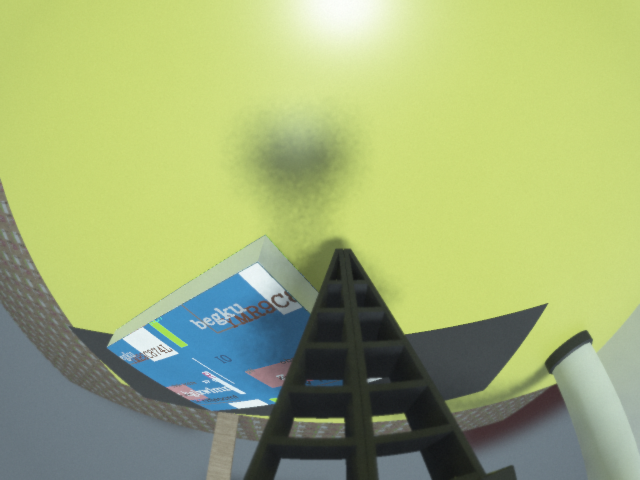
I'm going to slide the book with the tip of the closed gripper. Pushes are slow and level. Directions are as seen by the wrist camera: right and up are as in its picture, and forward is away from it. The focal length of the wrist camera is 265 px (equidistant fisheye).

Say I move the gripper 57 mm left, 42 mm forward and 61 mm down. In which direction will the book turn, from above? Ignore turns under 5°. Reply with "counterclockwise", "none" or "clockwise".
none
